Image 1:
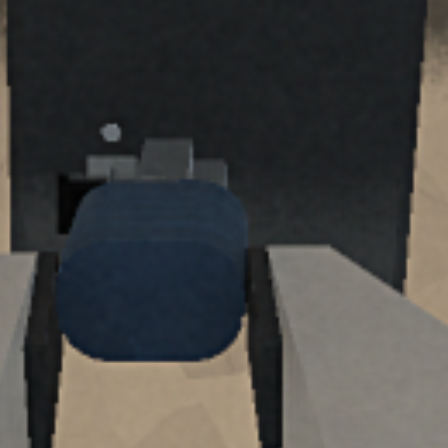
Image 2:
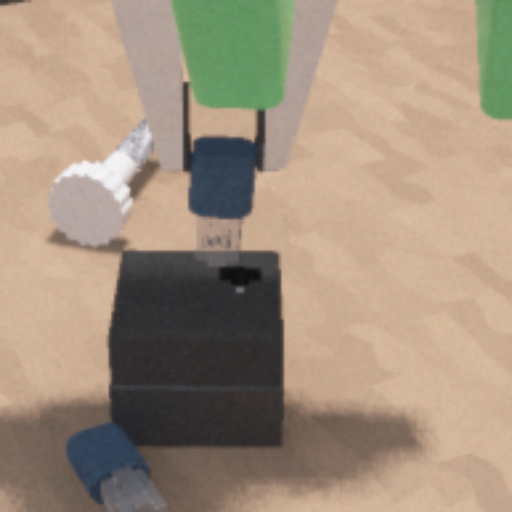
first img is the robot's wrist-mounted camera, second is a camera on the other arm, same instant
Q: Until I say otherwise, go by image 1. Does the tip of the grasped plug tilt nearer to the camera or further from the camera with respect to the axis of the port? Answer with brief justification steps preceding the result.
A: If it were straight, the grasped plug would be seen about 19° from end-on
It's seen about 17° from end-on
Its tail end leans 19 - 17 = 2° nearer to the camera, so its tip points further from the camera
Answer: Further
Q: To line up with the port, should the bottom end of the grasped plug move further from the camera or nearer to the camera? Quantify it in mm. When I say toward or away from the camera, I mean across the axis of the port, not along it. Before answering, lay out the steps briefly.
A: Image 1: tip at (170, 189), port at (111, 205)
Image 2: tip at (216, 255), port at (240, 273)
Let g be the gap along the axis, d the offset away from image 1's camera, and s the offset to the right in image 1
s ≈ 6.4 mm
In image 1 it looks -2.0 mm out along the axis: 0.34 g + 0.94 d - 0.05 s = -2.0
In image 2 it looks 4.9 mm out along the axis: 0.84 g + 0.54 d = 4.9
Solving: g = 9.1 mm, d = -5.1 mm
Answer: 5.1 mm further
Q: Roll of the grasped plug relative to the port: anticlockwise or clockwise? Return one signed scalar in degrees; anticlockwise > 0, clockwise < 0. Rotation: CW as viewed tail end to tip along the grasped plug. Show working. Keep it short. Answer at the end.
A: Across its tip, its midline runs from (115, 189) to (225, 189)
Matched to the port, that would run from (115, 187) to (225, 191)
So it's rolled about 2° anticlockwise
Answer: 2
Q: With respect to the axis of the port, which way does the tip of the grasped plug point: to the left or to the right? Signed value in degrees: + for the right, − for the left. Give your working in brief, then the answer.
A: Tip at (170, 189)
30 mm back along its center line: (152, 289)
If it were straight, that would be at (174, 300)
The difference has a component of 22.7 px to the left
At about 11.25 px/mm, that's 22.7 / 11.25 = 2.0 mm
Its tail end leans asin(2.0 / 30) = 4° that way, so its tip points to the right
Answer: 4
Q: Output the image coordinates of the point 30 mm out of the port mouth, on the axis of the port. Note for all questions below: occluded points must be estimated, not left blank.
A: (104, 311)
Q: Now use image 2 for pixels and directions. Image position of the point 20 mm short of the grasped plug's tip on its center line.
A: (221, 191)
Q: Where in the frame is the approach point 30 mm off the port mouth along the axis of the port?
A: (240, 177)
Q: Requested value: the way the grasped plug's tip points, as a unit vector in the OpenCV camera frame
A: [-0.06, 0.86, 0.50]
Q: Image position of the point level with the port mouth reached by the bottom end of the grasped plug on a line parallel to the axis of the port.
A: (216, 283)
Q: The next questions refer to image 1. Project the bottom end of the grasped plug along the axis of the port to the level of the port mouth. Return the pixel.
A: (169, 162)
